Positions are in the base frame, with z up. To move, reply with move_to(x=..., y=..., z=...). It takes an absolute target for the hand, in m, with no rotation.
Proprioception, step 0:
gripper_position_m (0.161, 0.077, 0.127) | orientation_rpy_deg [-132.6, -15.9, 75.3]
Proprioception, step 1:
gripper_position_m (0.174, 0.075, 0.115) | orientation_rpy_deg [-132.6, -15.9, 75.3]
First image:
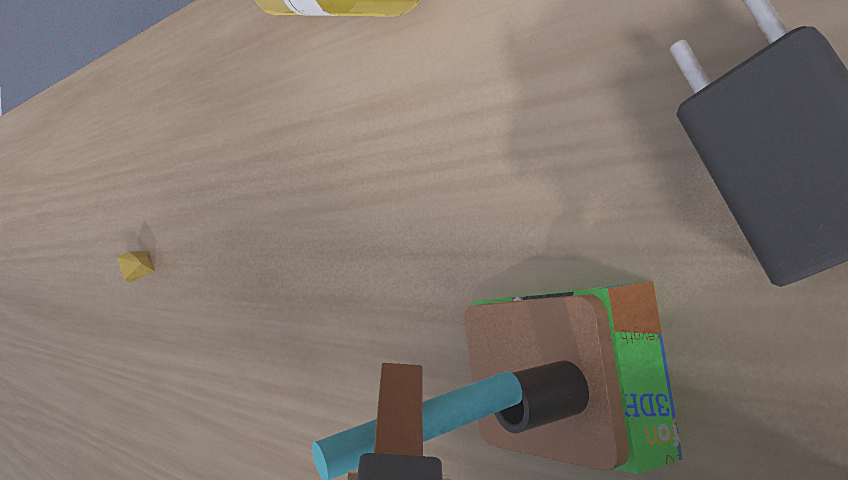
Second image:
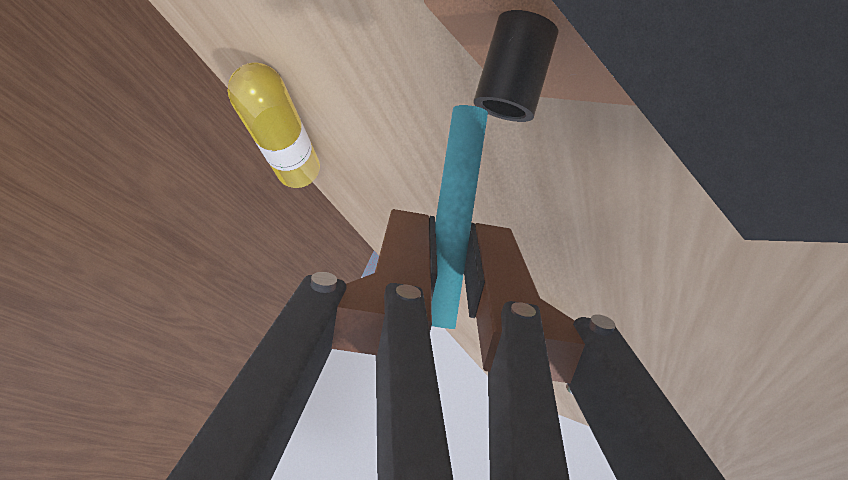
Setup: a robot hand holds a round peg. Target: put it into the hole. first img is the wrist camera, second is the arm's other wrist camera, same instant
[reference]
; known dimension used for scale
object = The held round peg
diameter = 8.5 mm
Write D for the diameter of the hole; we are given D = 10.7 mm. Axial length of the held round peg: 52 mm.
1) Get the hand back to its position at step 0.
move_to(x=0.161, y=0.077, z=0.127)
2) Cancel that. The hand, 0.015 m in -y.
move_to(x=0.174, y=0.060, z=0.115)
